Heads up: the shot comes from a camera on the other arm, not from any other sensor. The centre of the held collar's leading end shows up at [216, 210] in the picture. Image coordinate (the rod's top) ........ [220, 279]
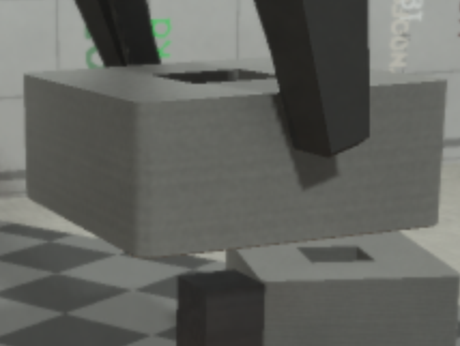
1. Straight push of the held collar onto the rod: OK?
Yes. It's lined up and straight, so push it straight on.

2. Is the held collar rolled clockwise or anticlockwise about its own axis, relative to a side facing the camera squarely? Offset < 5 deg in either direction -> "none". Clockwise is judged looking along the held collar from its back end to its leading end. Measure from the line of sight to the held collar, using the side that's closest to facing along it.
anticlockwise
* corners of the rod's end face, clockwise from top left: [177, 275], [233, 269], [265, 284], [206, 291]
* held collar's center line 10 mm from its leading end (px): [217, 141]
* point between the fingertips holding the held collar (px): [225, 122]
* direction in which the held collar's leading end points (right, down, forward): [0.03, 0.97, 0.25]
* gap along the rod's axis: 10.1 mm
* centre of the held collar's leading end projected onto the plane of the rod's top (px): [214, 276]
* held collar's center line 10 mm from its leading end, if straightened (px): [217, 141]
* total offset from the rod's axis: 1.8 mm
